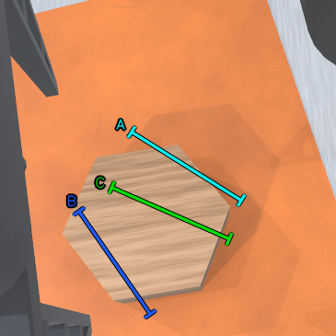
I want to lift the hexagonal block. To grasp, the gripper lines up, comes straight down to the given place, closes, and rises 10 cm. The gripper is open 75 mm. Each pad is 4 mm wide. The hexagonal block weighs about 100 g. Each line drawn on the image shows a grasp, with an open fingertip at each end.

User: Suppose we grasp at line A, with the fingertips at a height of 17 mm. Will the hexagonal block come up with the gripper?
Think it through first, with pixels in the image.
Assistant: Open fingertips: (131, 131) and (241, 200)
Way in: clear.
The fingers overlap it by 17 mm from their tips.
They meet a corner or a slope.
That's too steep for friction to hold.
Answer: No.
